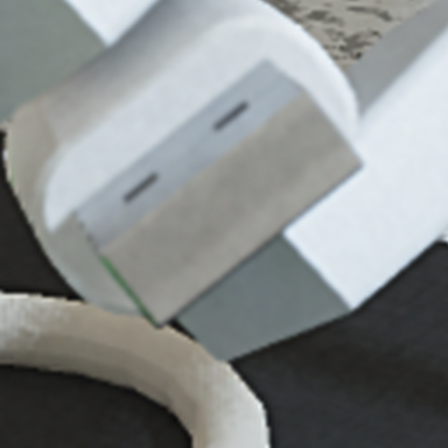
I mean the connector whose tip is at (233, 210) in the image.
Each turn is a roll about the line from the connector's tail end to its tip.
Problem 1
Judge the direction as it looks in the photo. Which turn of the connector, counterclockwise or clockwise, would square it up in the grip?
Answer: counterclockwise
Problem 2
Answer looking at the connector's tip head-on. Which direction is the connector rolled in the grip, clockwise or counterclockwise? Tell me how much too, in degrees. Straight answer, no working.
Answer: clockwise, 5°
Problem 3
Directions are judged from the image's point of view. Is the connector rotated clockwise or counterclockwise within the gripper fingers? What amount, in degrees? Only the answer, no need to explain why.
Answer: clockwise, 5°
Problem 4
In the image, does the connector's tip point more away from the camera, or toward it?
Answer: toward
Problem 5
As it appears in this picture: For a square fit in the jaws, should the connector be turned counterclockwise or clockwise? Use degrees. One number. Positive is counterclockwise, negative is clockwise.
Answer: +5
